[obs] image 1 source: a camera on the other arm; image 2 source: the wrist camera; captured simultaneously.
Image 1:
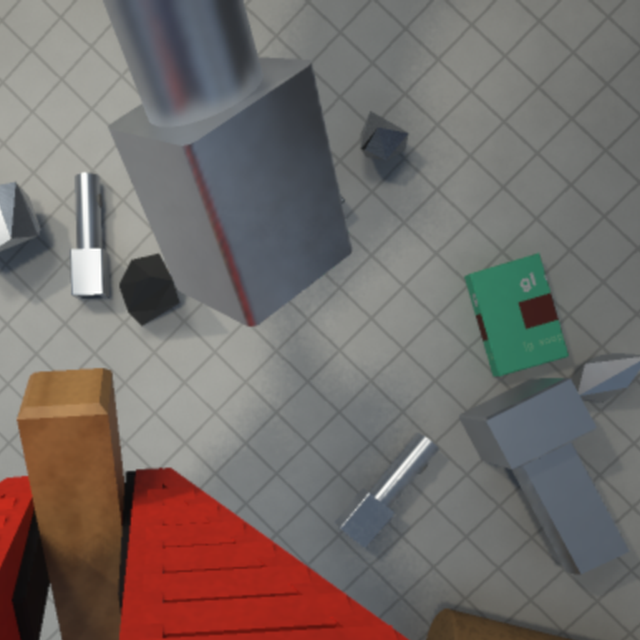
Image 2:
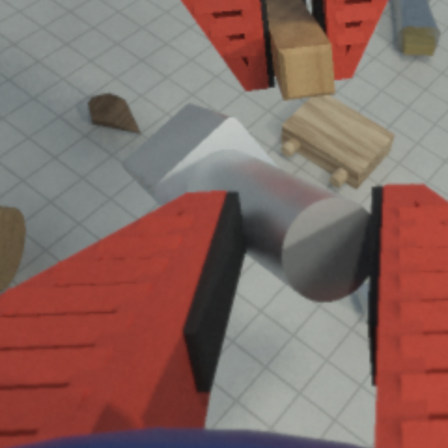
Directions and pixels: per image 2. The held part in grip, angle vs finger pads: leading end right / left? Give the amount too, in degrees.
left, 31°
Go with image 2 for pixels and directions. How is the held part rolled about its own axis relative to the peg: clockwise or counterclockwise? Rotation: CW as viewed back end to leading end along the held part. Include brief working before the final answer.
Across its leading end, its midline runs from (151, 197) to (220, 133)
Matched to the peg, that would run from (139, 175) to (230, 154)
So it's rolled about 31° counterclockwise
Answer: counterclockwise
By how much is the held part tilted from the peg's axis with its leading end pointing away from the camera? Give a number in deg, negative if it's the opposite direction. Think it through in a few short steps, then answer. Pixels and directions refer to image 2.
Leading end at (186, 164)
50 mm back along its center line: (316, 240)
If it were straight, that would be at (186, 346)
The difference has a component of 56.8 px towards the camera
At about 7.9 px/mm, that's 56.8 / 7.9 = 7.2 mm
Its back end leans asin(7.2 / 50) = 8° that way, so its leading end points away from the camera
Answer: 8
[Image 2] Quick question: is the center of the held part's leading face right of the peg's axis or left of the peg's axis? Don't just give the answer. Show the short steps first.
Leading end at (186, 164), peg at (307, 73)
Gap along the axis ≈ 7.4 mm
Pushed straight on, it lands at (186, 148)
Its miss has a component of 134.3 px left
Scale that way ≈ 5.89 px/mm
Offset = 134.3 / 5.89 = 22.8 mm
Answer: left
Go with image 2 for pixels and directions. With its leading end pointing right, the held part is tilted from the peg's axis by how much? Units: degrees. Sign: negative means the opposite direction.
-18
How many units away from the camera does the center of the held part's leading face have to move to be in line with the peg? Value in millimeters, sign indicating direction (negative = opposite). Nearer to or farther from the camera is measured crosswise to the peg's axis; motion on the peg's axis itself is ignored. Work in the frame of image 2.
-8.9
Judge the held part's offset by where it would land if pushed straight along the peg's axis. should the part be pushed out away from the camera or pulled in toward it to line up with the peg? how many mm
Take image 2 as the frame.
pulled in toward the camera, 8.9 mm
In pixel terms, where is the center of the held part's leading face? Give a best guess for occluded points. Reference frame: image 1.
(261, 271)
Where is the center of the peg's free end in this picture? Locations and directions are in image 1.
(65, 386)
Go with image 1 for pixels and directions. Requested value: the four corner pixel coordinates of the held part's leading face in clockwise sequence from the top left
(174, 290), (268, 222), (357, 251), (253, 331)
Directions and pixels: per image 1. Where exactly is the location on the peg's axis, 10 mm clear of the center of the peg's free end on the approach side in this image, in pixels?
(52, 298)
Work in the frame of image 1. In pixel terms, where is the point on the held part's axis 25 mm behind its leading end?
(187, 44)
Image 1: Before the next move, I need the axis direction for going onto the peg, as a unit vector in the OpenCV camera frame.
[0.05, 0.84, 0.53]
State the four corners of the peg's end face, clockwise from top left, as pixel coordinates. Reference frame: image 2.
(283, 55), (327, 50), (331, 91), (288, 97)
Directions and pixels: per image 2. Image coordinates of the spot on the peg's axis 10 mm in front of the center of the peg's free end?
(316, 91)
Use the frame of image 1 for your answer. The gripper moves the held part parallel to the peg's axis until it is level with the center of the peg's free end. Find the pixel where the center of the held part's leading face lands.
(260, 331)
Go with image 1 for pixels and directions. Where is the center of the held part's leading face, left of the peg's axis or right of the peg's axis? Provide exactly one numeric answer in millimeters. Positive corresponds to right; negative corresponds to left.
22.1
